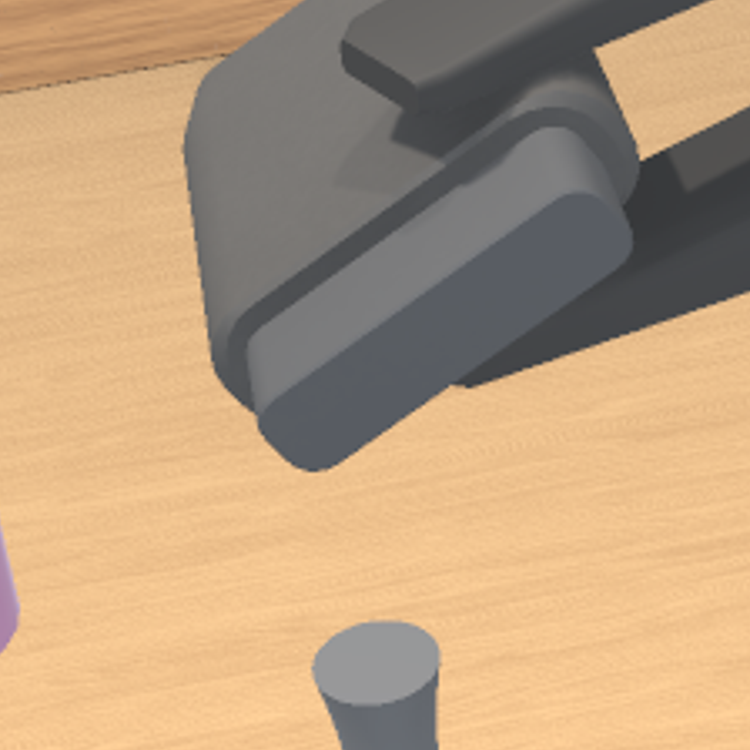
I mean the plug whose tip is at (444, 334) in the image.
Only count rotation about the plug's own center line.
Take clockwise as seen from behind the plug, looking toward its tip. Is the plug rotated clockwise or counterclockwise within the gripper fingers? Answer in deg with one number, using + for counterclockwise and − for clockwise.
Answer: -32
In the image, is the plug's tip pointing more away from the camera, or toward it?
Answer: Toward
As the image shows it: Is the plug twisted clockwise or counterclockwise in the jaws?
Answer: Counterclockwise
